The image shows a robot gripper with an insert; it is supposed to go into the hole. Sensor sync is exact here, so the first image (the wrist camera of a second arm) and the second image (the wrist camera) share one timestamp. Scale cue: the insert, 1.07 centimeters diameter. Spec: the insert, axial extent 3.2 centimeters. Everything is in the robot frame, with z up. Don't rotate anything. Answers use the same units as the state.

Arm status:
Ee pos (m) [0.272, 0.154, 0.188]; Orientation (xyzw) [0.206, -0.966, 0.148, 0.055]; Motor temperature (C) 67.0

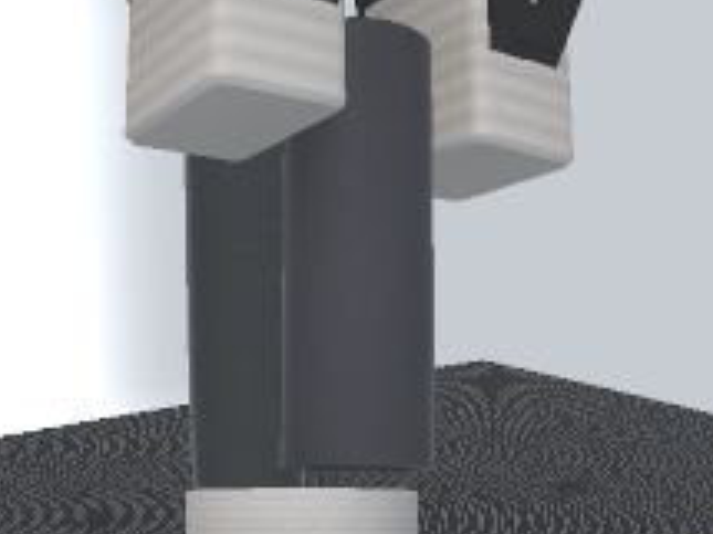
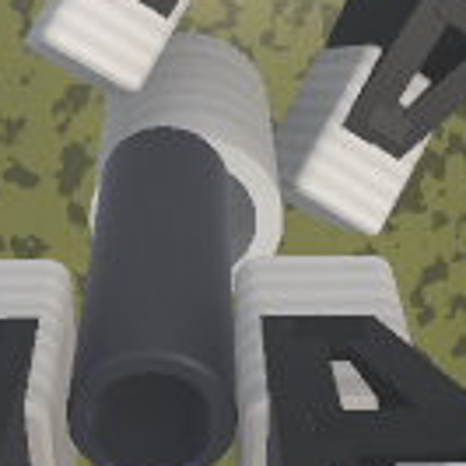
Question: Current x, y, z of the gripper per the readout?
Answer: [0.272, 0.154, 0.188]
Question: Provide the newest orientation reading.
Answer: [0.206, -0.966, 0.148, 0.055]
